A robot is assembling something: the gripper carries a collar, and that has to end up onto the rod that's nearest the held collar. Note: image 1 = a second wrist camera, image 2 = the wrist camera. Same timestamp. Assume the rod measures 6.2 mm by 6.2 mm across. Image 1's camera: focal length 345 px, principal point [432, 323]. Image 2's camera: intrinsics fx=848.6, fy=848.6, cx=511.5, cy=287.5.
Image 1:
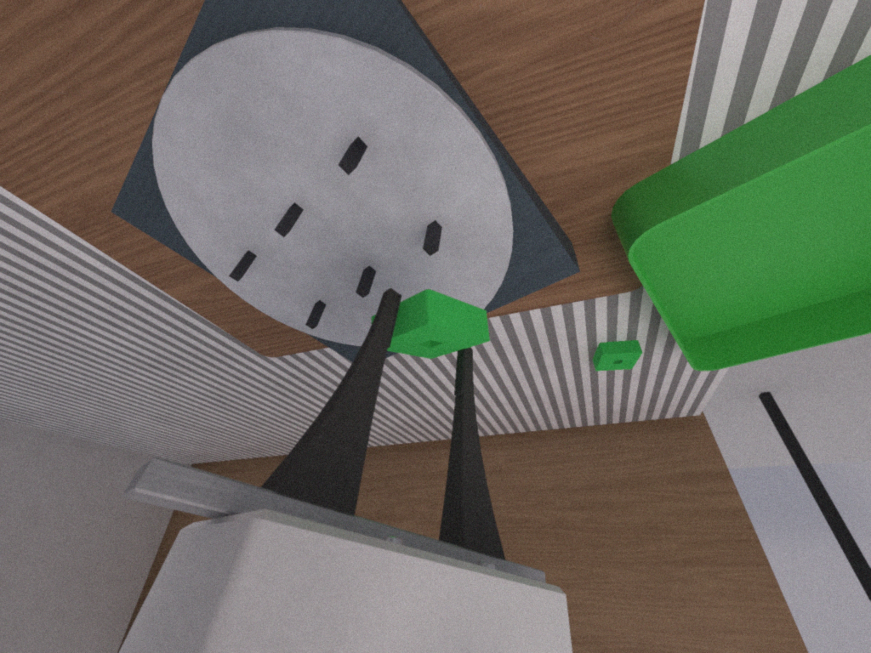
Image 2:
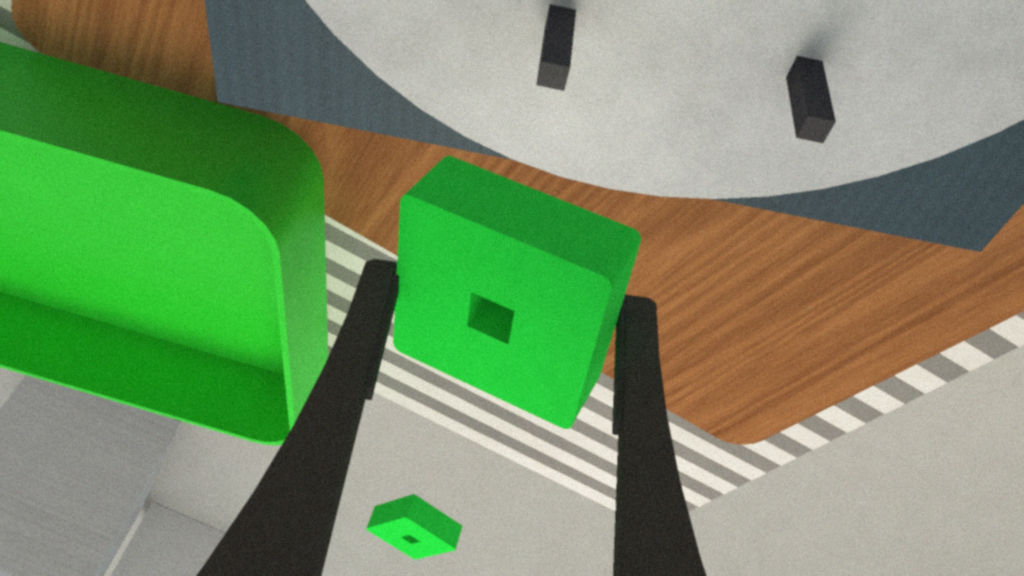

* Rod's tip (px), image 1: [430, 249]
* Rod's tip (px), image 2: [553, 76]
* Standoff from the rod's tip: 50 mm
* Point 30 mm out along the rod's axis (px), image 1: [423, 287]
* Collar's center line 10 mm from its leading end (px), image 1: [430, 335]

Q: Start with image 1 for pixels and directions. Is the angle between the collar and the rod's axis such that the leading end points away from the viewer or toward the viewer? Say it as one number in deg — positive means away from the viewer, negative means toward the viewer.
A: -19

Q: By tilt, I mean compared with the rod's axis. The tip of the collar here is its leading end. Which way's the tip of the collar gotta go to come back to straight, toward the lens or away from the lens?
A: Away
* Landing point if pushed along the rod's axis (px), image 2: [547, 100]
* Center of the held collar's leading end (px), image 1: [428, 313]

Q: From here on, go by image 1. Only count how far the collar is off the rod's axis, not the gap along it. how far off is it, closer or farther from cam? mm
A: closer, 5 mm

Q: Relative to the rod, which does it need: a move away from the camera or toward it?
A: away
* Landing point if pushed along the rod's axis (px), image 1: [439, 244]

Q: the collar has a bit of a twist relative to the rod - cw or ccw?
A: ccw

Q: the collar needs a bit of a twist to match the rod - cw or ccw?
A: cw
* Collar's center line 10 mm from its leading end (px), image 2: [500, 304]
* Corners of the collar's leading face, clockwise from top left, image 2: [443, 151], [644, 231], [598, 381], [429, 305]
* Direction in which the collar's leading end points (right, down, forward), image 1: [-0.06, -0.94, 0.34]
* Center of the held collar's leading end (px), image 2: [525, 272]

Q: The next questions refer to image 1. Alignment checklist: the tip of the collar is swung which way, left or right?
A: left

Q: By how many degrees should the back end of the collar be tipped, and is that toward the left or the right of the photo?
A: 11°, toward the left.
